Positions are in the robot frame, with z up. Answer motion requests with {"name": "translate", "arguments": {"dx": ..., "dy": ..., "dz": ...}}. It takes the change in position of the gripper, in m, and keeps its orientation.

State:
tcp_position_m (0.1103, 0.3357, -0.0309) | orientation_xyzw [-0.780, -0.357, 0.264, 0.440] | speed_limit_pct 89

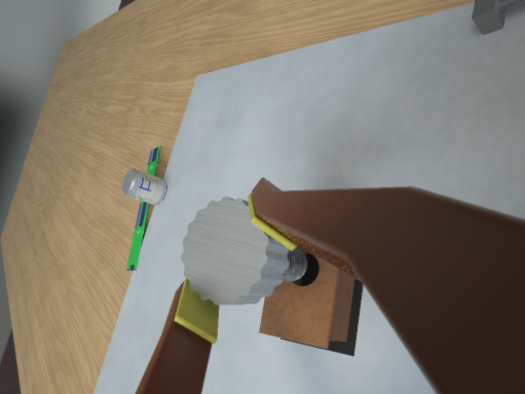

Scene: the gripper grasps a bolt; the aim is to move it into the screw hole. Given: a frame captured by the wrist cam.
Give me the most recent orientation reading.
[-0.780, -0.357, 0.264, 0.440]
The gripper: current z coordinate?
-0.0309
